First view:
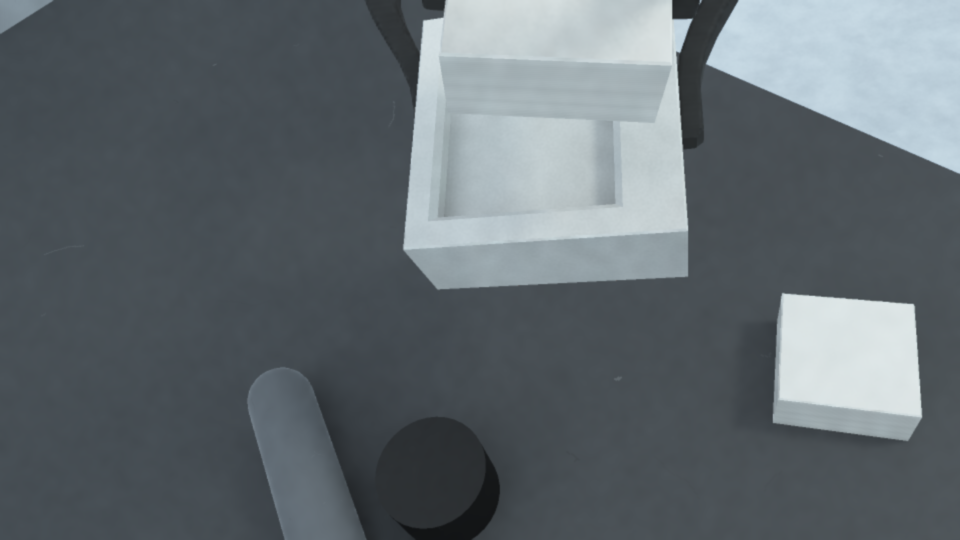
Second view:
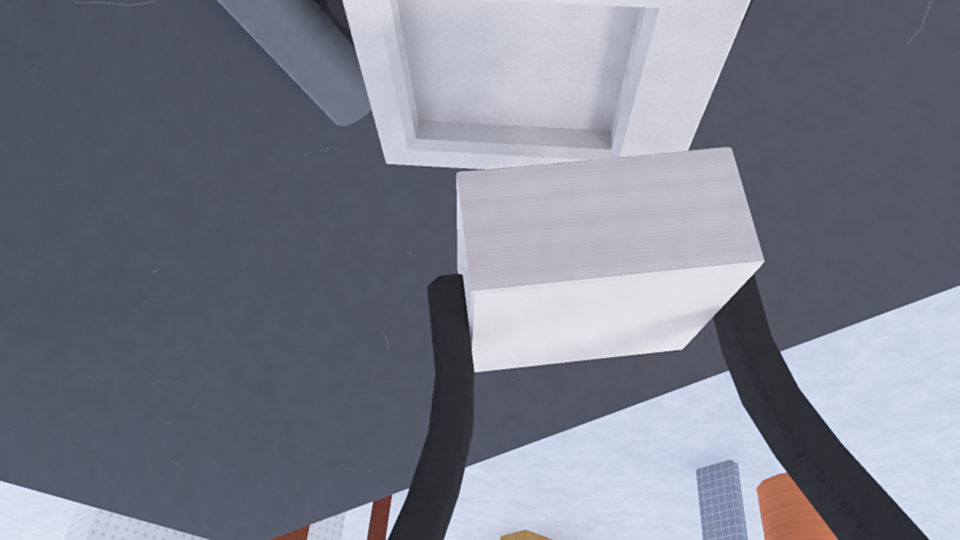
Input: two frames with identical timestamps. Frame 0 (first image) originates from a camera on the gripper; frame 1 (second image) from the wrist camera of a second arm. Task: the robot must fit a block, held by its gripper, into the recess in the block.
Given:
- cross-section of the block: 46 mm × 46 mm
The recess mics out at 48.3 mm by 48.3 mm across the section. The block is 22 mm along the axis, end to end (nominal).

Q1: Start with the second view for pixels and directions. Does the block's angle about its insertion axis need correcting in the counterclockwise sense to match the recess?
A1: Yes.
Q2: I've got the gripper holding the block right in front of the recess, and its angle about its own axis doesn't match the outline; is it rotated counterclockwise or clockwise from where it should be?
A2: It's rotated 2.9° clockwise from where it should be.
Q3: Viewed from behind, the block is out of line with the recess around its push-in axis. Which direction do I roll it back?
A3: Counterclockwise
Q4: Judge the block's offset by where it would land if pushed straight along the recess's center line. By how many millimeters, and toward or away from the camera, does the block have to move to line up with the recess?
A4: 3.4 mm away from the camera.
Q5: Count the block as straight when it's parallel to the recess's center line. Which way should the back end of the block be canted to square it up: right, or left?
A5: It should be canted left.
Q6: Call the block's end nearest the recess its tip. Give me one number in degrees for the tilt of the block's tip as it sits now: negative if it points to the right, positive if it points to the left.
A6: +11.4°
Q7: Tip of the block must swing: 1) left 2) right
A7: 2
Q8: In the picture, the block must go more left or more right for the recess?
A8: More left
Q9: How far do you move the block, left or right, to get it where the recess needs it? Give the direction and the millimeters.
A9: 14.0 mm left
